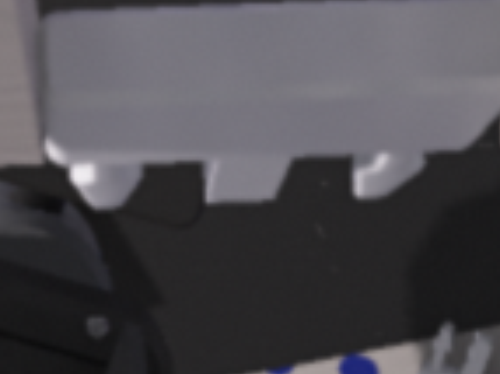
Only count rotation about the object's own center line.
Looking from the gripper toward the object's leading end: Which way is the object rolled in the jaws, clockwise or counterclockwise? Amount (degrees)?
0°
